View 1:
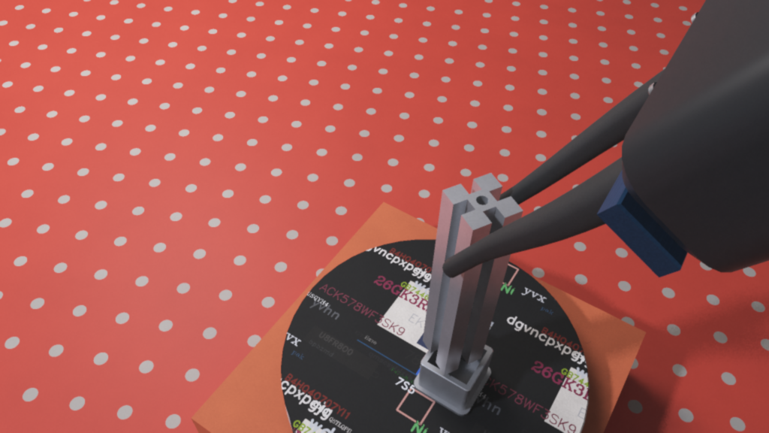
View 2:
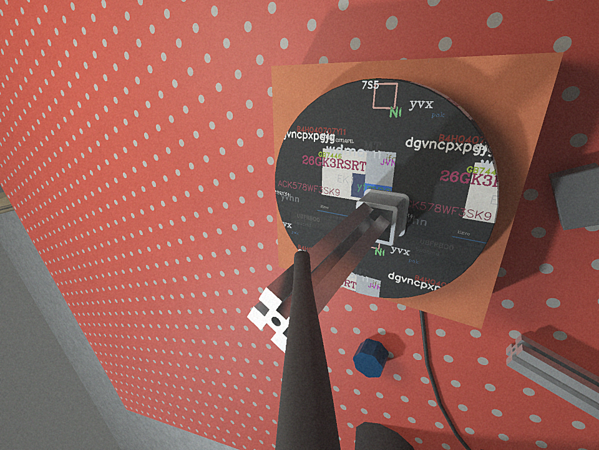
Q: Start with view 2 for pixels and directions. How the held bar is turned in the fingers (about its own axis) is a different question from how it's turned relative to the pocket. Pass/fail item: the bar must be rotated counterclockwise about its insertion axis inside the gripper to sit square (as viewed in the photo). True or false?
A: True

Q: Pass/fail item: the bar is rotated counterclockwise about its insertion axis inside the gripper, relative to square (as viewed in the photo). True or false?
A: False

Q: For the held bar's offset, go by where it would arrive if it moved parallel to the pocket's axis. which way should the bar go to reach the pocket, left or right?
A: right

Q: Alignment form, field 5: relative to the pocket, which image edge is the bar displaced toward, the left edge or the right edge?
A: Left edge

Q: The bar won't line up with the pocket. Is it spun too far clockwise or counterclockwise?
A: It's spun 30° too far clockwise.

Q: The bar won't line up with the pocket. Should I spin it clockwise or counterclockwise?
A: Spin it 30° counterclockwise.

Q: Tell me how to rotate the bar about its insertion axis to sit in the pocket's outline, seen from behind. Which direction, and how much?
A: Counterclockwise, 30 degrees
